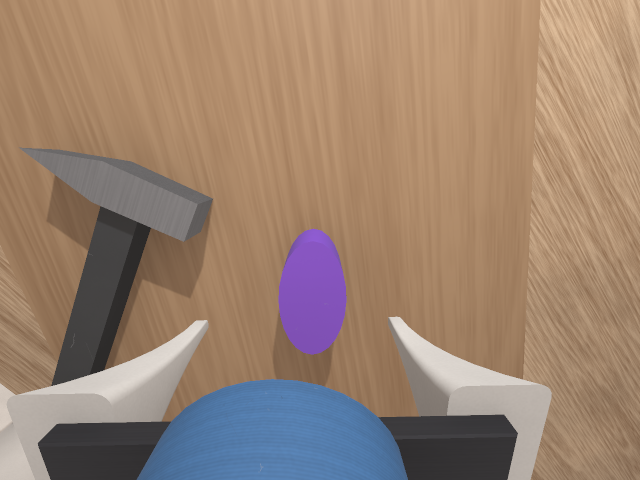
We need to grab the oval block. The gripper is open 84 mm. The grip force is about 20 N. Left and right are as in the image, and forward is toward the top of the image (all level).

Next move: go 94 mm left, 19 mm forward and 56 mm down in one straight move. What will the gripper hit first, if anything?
The oval block
